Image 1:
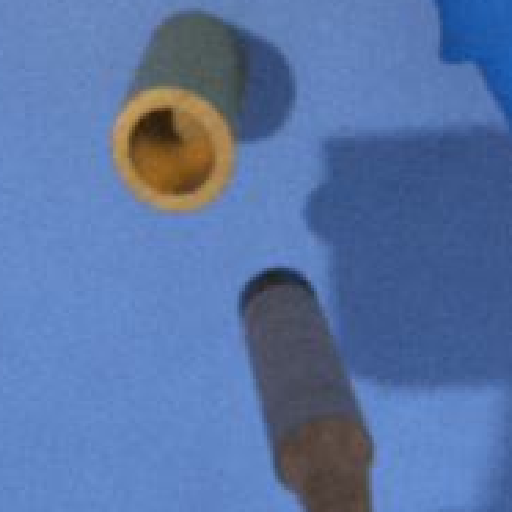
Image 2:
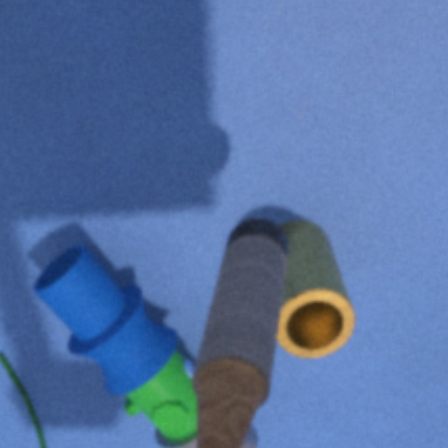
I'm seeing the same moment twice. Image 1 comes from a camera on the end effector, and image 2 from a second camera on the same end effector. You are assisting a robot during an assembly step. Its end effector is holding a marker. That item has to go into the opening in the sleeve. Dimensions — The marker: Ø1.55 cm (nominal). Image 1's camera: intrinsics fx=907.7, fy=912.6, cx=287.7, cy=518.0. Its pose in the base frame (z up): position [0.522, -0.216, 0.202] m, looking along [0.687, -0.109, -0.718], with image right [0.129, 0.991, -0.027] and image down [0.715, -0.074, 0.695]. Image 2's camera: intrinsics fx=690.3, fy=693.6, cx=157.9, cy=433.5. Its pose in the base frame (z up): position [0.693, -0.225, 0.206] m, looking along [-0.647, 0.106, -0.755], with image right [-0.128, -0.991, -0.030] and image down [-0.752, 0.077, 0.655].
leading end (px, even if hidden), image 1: (276, 303)
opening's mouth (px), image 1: (171, 153)
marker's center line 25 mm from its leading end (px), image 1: (296, 366)
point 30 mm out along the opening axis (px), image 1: (149, 231)
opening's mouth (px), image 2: (314, 325)
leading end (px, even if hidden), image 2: (257, 245)
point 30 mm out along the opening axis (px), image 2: (331, 391)
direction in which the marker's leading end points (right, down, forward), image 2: [0.20, -0.71, 0.68]
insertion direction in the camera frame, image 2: [0.03, -0.66, 0.75]
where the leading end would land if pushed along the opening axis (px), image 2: (256, 234)
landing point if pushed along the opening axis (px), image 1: (277, 287)

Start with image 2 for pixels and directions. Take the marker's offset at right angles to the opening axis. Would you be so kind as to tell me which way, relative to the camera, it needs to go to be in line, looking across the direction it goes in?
Away from the camera

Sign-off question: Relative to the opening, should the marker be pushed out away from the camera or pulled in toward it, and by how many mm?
Out away from the camera, 31.2 mm

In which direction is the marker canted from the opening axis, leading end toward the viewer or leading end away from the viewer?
toward

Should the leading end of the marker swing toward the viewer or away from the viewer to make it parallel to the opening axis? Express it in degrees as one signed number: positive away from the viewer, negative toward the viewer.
+2

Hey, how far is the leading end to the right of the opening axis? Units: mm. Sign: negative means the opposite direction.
-9.7

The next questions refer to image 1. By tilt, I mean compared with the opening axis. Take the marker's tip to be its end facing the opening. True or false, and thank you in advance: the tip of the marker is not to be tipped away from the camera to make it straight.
True

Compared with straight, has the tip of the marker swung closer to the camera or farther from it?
farther
